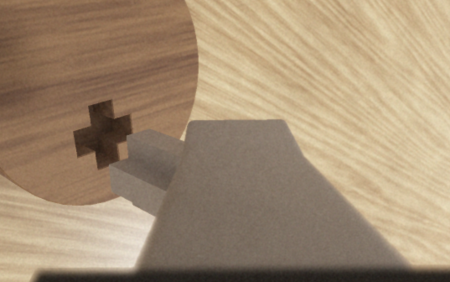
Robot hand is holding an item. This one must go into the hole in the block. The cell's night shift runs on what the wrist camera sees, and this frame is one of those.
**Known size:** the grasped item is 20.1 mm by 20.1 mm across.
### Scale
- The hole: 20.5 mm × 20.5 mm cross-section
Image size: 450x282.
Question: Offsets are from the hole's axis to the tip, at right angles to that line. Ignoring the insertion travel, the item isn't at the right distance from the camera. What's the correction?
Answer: Move it farther from the camera.
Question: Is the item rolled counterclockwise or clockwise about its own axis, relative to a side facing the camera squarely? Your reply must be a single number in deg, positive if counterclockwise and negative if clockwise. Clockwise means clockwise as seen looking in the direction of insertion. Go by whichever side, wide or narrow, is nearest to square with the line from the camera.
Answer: 35
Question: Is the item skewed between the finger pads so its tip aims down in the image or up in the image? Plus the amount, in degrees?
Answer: 0 deg
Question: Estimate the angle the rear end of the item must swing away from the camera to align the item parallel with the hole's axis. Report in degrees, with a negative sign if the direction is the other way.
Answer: -1
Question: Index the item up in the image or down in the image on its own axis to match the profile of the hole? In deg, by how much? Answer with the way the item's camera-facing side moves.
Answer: 2 deg down
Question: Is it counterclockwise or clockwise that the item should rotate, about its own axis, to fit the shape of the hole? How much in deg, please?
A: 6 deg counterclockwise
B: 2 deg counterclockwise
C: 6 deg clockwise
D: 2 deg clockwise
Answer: B
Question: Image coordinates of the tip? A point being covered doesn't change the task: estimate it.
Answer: (140, 167)
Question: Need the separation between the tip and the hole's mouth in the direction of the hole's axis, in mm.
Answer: 25.2
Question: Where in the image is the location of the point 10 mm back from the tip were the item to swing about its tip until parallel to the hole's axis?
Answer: (164, 177)
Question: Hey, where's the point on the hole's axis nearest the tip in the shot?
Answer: (156, 156)
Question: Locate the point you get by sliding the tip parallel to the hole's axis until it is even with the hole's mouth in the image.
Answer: (90, 144)
